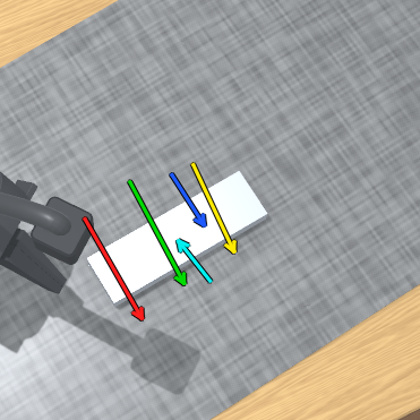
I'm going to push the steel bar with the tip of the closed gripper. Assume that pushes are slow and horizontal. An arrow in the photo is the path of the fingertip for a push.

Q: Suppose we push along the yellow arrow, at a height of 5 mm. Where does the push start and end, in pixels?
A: From (193, 164) to (234, 251)

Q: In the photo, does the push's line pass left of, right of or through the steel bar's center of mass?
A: Right of it

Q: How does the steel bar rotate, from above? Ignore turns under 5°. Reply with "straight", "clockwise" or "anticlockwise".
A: clockwise
